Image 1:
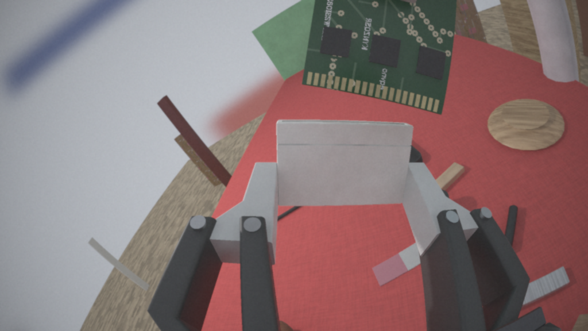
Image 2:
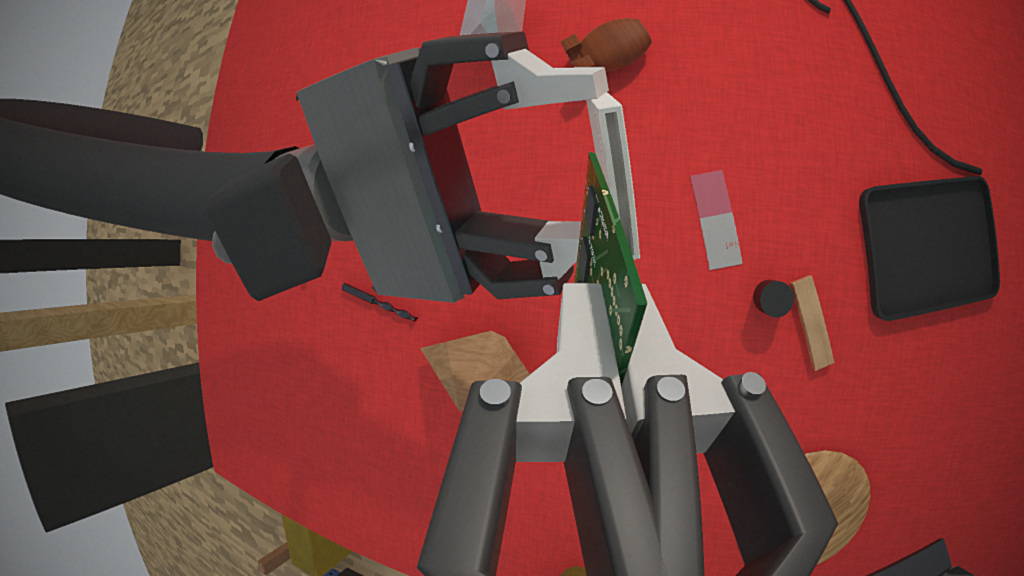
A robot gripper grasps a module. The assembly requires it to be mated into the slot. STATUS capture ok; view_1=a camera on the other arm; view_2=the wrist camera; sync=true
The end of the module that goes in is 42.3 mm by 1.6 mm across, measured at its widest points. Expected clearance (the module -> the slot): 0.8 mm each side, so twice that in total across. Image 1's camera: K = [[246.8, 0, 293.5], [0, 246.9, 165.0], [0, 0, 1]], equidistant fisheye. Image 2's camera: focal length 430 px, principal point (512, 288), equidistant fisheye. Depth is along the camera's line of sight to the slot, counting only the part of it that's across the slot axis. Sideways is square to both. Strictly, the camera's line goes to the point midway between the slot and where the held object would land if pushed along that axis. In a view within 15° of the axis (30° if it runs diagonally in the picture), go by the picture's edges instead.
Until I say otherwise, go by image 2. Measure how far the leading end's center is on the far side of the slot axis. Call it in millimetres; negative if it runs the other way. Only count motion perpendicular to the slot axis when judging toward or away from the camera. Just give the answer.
+2.4
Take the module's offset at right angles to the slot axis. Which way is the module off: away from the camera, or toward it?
away
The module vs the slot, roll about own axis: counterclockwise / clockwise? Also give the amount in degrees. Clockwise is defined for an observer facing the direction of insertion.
Clockwise, 13 degrees
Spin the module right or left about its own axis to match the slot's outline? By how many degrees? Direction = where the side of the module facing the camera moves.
Left, 13 degrees
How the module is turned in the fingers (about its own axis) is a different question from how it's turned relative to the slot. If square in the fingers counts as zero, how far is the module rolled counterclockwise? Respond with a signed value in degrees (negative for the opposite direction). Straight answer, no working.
0
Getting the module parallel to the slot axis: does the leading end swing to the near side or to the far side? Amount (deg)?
Far side, 9 degrees
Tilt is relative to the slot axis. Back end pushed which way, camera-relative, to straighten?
Toward the camera.
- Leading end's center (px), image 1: (373, 97)
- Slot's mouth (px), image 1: (347, 121)
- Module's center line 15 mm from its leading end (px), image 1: (381, 47)
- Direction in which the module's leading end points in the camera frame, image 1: [-0.15, 0.94, 0.31]
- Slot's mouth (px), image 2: (621, 188)
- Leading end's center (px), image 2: (583, 225)
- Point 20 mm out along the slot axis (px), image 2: (636, 218)
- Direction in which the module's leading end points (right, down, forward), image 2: [0.01, -0.67, 0.75]
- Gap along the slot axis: 9.1 mm
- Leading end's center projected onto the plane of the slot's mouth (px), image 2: (580, 211)
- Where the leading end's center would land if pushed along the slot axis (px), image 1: (371, 128)
